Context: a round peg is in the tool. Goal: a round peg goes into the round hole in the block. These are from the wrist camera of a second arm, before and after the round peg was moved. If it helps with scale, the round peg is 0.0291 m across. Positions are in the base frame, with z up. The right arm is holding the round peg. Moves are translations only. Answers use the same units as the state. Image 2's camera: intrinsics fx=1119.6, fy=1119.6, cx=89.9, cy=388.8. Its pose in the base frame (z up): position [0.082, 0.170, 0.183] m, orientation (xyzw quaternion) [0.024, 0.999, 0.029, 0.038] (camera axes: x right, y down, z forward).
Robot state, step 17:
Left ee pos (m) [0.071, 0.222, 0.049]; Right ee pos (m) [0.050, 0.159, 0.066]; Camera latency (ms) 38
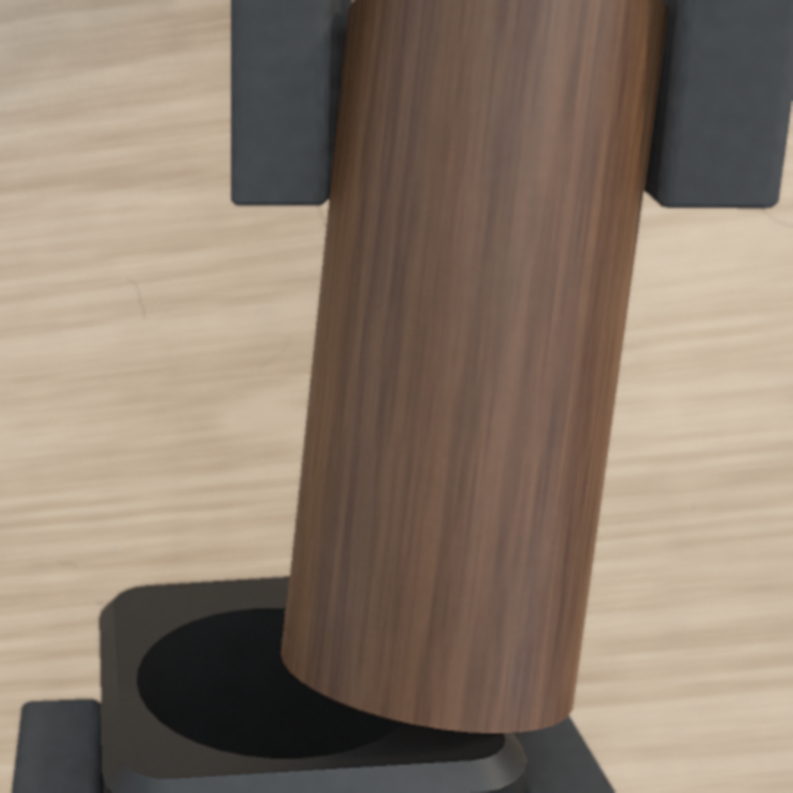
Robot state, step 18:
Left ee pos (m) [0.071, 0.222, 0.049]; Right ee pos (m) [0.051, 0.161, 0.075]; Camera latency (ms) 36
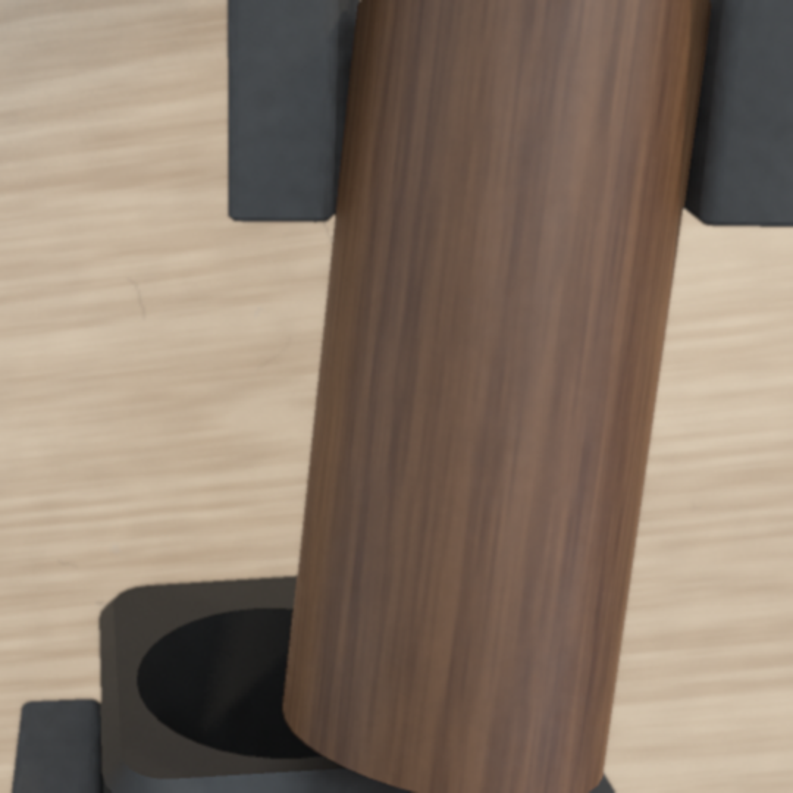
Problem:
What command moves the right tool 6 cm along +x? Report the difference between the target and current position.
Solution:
[0.060, 0.000, 0.000]
